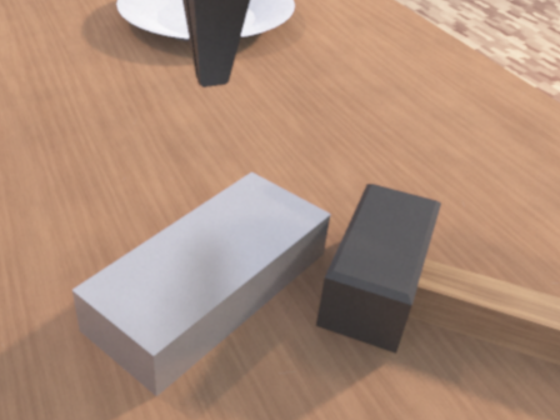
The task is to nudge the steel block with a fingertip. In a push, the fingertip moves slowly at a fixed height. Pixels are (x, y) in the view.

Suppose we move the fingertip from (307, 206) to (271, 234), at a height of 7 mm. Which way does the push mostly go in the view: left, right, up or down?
left

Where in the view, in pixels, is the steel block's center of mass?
(210, 270)

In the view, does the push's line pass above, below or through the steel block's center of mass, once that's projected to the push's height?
Through it

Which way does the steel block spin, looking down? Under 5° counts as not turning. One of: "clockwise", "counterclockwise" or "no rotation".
no rotation
